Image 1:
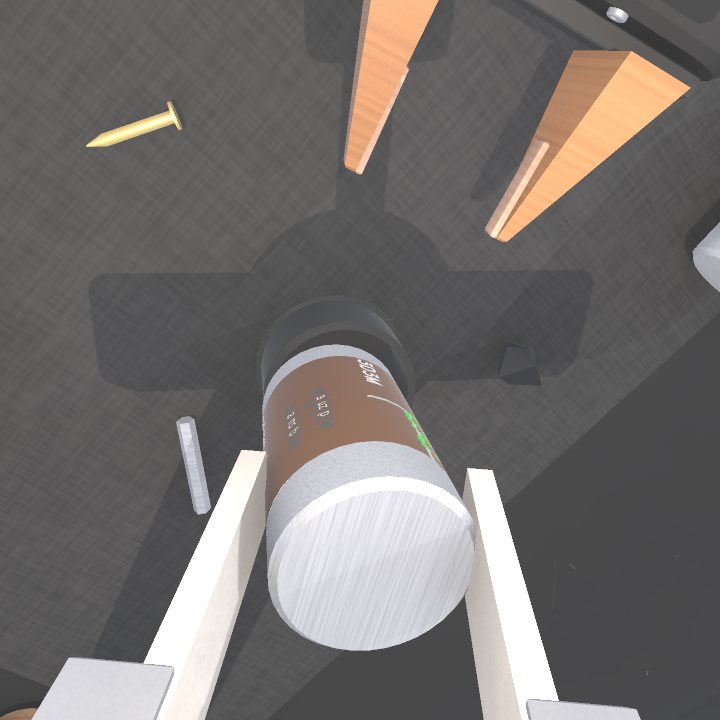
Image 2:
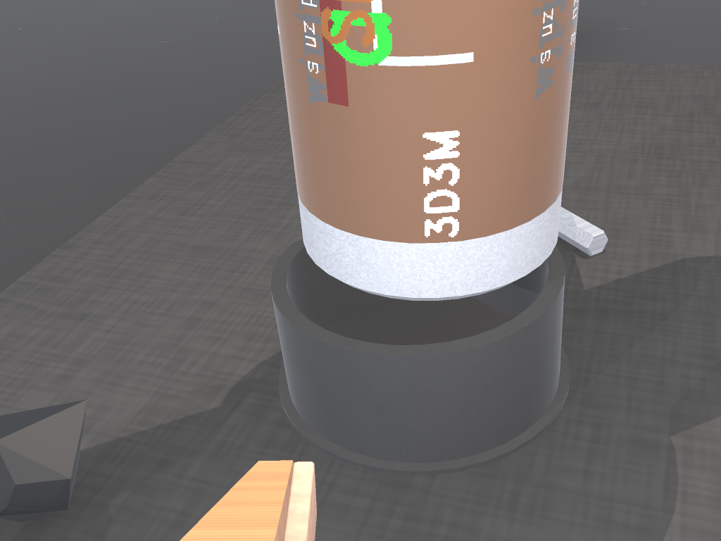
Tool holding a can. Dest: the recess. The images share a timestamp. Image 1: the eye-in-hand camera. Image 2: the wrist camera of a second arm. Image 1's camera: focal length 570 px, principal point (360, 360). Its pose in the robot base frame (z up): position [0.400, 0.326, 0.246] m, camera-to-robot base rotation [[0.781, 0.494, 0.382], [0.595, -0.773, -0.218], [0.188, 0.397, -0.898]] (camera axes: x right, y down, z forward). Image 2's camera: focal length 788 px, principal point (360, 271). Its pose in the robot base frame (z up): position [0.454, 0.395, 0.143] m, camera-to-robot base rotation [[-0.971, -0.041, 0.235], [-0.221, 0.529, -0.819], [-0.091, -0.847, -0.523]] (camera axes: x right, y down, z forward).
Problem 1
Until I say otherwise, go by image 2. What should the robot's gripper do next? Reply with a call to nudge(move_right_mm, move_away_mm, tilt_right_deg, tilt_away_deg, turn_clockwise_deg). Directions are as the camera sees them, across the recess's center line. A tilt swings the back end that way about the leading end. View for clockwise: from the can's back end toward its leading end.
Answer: nudge(-3.0, -3.9, -2, 1, 0)
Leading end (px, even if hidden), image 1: (331, 406)
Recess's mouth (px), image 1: (341, 394)
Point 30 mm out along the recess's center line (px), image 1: (356, 436)
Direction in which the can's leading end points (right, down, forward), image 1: [-0.17, -0.37, 0.91]
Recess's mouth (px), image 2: (415, 266)
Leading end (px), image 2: (429, 234)
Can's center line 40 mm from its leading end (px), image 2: (425, 27)
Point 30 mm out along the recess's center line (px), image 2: (405, 118)
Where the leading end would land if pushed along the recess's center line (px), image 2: (430, 255)
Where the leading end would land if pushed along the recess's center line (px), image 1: (329, 400)
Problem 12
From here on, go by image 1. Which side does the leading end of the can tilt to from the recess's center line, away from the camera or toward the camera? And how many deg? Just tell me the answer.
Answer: Away, 2 deg
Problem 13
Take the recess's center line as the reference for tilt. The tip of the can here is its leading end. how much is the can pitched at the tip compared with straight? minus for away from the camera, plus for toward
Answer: -2°
